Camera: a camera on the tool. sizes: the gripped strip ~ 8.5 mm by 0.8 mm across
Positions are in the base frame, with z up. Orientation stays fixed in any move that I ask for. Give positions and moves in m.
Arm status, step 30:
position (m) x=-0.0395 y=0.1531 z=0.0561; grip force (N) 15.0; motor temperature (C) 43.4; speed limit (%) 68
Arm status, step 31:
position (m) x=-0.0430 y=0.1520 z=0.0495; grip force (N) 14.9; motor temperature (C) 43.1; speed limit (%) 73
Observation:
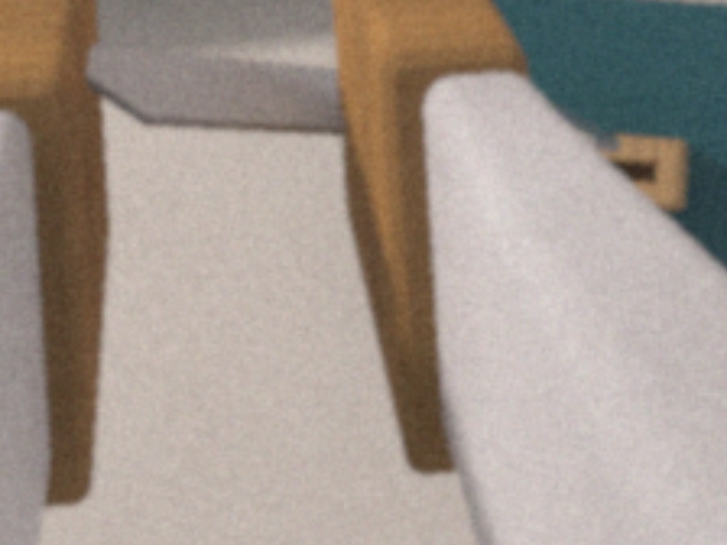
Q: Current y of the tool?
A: 0.1520 m
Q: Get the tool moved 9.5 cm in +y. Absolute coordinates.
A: x=-0.0430 y=0.2470 z=0.0495
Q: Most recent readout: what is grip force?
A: 14.9 N
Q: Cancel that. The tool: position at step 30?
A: x=-0.0395 y=0.1531 z=0.0561
